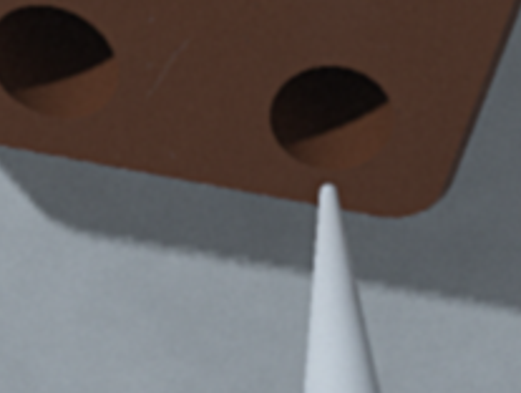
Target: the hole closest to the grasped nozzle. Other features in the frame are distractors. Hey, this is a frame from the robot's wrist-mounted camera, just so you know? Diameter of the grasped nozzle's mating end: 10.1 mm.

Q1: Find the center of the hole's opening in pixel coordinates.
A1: [331, 119]
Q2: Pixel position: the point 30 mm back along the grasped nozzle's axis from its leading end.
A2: [340, 374]
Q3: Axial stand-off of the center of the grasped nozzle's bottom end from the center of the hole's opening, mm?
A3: 13.0 mm
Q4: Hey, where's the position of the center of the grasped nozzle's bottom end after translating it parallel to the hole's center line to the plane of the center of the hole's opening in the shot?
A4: [331, 120]
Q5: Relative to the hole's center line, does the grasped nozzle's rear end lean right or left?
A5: Right
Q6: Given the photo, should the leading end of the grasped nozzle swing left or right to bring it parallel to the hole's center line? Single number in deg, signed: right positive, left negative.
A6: 4.4
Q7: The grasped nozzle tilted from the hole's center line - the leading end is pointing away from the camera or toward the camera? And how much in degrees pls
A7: Away, 0.6°
